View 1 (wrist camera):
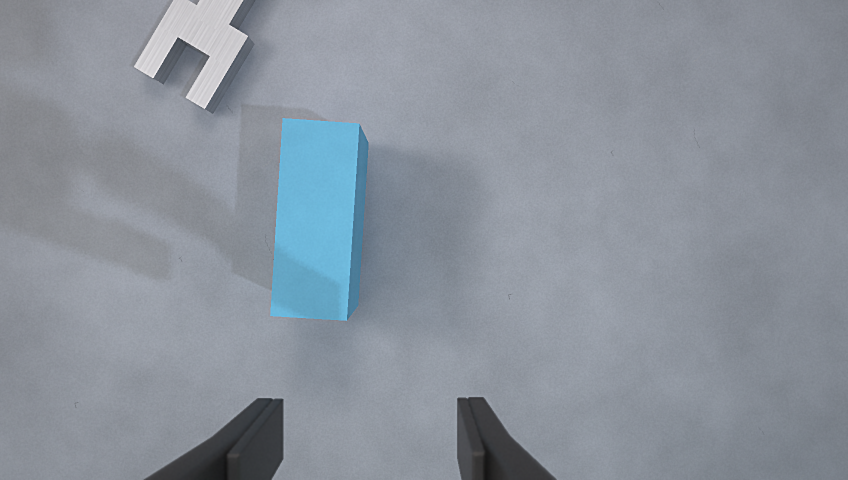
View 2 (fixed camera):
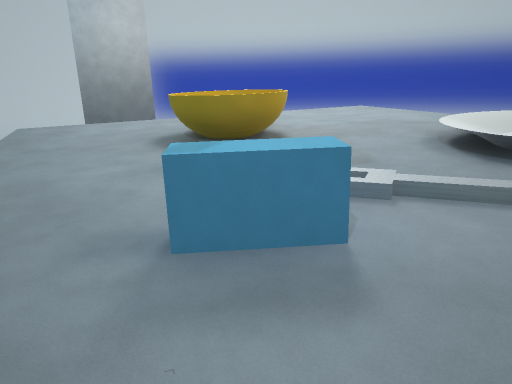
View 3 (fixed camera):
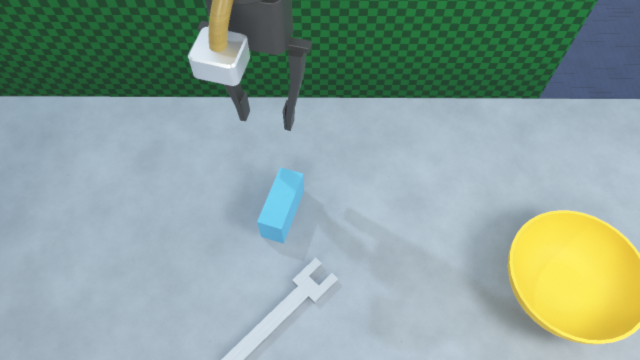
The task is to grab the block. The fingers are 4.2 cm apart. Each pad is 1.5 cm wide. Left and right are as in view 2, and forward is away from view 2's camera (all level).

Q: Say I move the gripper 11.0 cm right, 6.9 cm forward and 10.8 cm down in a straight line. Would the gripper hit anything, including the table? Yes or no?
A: Yes
